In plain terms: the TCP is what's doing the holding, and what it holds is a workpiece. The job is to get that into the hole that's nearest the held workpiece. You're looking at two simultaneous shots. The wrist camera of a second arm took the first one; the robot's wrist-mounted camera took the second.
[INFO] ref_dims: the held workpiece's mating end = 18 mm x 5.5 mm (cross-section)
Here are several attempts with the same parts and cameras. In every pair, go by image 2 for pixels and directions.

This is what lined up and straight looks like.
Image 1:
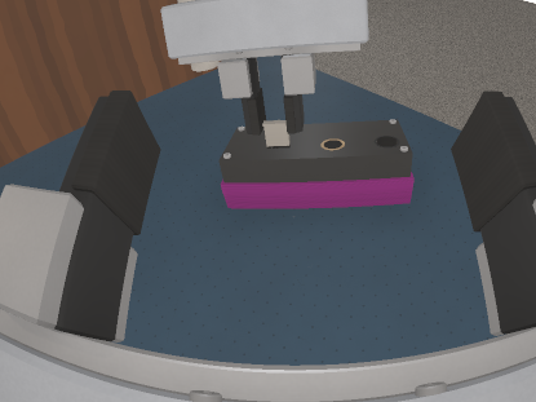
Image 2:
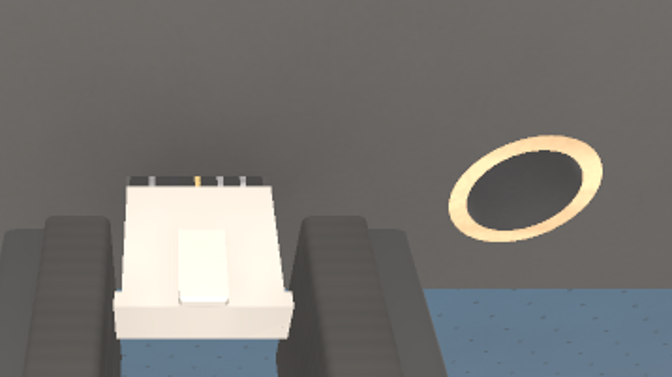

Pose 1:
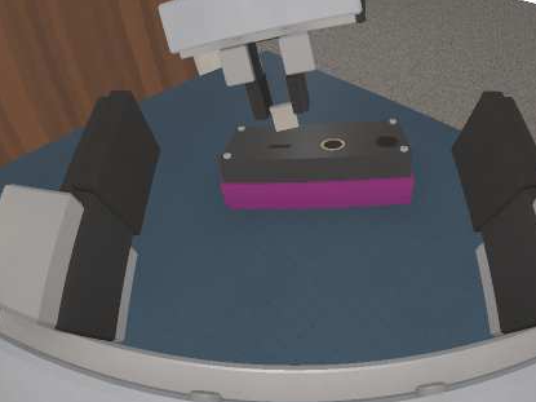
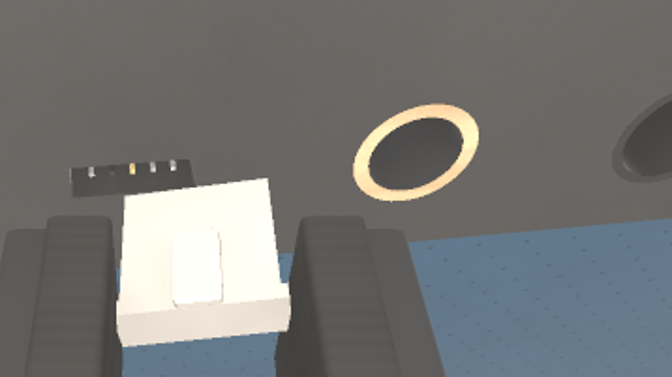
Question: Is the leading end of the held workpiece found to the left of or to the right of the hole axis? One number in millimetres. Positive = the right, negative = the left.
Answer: +8.1
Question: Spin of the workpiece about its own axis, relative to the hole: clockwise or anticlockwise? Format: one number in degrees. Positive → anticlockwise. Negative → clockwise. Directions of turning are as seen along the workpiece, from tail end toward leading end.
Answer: +10
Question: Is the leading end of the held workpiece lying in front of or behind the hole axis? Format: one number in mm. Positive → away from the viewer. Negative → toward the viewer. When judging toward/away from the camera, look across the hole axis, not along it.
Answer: -5.7
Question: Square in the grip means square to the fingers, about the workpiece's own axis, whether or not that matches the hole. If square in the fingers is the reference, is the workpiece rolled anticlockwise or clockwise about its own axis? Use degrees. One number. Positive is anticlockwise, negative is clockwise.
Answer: +10

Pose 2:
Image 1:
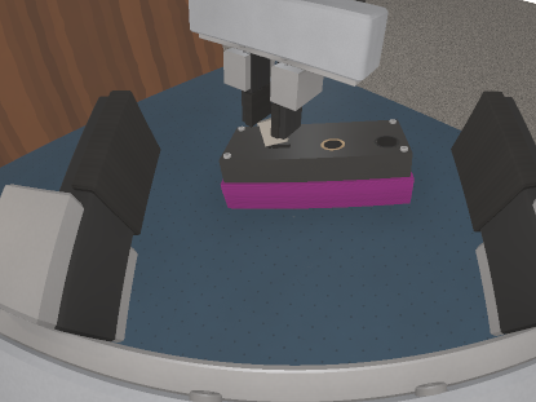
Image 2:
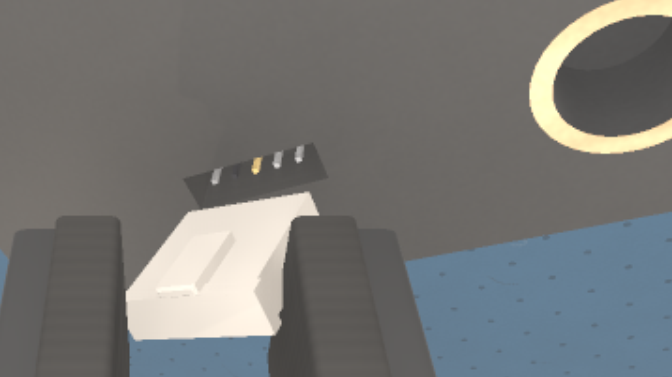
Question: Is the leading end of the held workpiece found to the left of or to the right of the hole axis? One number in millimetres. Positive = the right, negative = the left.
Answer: +1.2
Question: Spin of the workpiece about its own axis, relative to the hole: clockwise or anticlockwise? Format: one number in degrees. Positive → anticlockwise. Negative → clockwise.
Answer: +2
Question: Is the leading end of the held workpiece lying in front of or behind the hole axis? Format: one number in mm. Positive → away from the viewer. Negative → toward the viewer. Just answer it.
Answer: +2.7
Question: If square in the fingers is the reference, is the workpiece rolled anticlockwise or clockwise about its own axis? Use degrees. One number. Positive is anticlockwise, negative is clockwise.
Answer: +29

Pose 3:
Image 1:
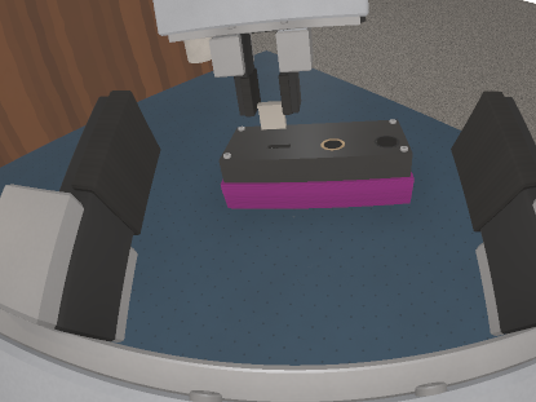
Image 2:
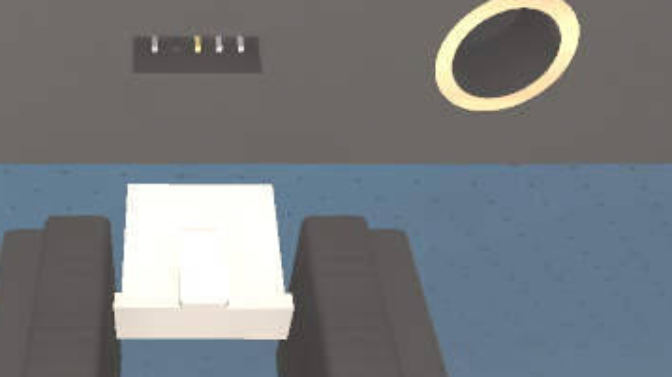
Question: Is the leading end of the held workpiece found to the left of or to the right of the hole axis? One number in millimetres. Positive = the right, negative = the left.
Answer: -0.6
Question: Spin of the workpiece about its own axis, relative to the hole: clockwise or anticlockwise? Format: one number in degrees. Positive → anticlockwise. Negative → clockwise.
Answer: 0
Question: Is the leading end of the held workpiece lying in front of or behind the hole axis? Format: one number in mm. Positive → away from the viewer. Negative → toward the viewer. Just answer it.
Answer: +7.8
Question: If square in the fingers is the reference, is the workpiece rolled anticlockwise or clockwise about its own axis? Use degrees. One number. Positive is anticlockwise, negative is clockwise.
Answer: 0
